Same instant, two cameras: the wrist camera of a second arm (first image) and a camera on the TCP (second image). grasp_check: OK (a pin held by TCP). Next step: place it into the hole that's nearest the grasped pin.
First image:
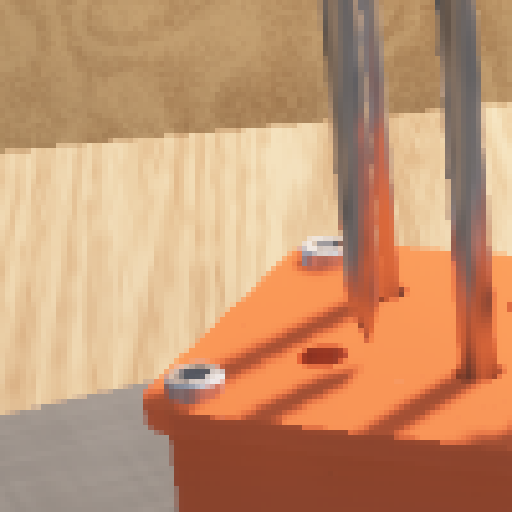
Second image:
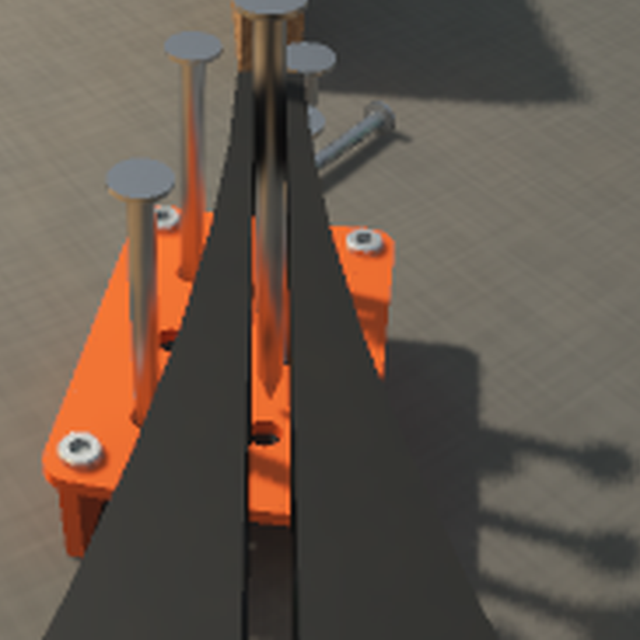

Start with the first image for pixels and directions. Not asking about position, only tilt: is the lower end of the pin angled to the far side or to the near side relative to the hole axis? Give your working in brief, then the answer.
If it were straight, the pin would be seen about 66° from end-on
It's seen about 68° from end-on
Its top leans 68 - 66 = 2° to the far side, so its lower end points to the near side
Final answer: Near side
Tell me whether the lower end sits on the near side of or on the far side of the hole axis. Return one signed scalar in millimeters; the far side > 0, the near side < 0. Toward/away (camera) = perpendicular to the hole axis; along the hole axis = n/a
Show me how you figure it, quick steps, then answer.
The first image: lower end at (367,341), hole at (322,355)
The second image: lower end at (270,397), hole at (264,433)
Let g be the gap along the axis, d the offset away from the first image's camera, and s the offset to the right in the first image
s ≈ 5.1 mm
In the first image it looks 1.1 mm out along the axis: 0.91 g + 0.41 d = 1.1
In the second image it looks 0.6 mm across the axis (right is positive): -0.95 d - 0.31 s = 0.6
Solving: g = 2.2 mm, d = -2.3 mm
Final answer: -2.3
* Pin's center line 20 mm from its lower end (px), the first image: (352,166)
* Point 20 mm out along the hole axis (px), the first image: (308,185)
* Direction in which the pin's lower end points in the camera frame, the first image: [0.11, 0.91, 0.39]
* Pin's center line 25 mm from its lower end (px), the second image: (270,282)
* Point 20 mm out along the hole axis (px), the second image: (269,342)
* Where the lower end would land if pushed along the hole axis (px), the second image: (269,407)
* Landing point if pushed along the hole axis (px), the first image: (369,360)
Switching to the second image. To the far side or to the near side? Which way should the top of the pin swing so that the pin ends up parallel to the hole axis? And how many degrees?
1° to the far side
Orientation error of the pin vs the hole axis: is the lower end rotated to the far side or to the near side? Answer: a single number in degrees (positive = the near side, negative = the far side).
-1
